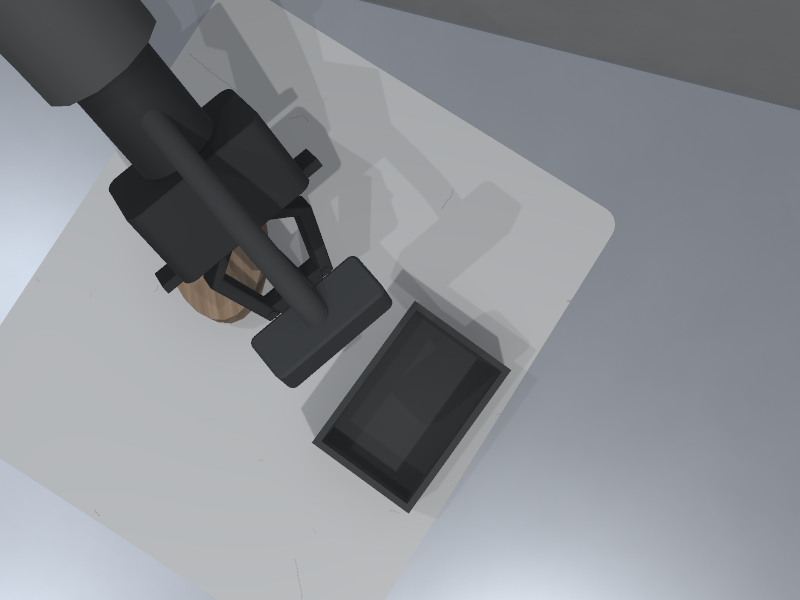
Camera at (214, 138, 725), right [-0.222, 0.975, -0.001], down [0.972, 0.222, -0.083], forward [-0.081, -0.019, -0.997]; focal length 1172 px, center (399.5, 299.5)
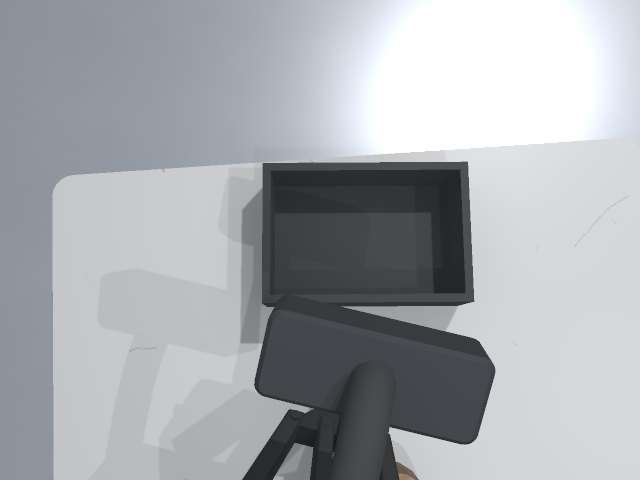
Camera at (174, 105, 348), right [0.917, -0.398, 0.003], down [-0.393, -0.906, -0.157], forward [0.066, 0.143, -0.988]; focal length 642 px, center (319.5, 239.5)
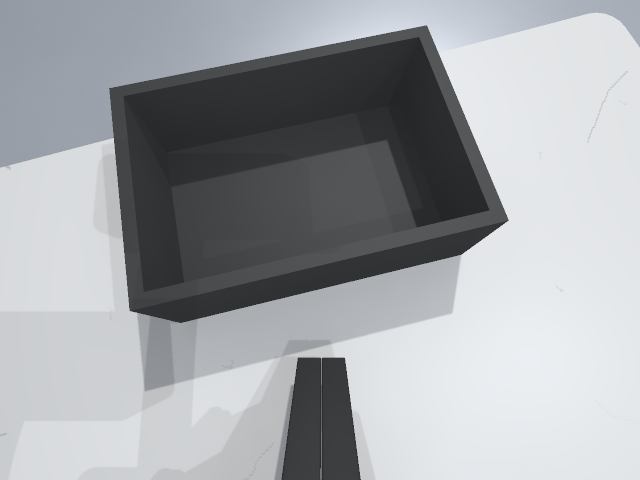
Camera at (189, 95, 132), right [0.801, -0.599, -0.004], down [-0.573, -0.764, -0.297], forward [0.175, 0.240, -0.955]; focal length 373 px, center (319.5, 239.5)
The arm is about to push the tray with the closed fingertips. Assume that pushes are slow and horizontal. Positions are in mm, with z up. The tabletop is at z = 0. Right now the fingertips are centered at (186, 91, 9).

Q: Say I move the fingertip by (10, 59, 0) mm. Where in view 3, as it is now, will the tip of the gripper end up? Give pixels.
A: (243, 214)

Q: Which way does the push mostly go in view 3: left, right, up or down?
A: up

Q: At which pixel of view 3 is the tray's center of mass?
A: (300, 184)

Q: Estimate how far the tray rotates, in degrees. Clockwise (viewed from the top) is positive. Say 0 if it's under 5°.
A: 29
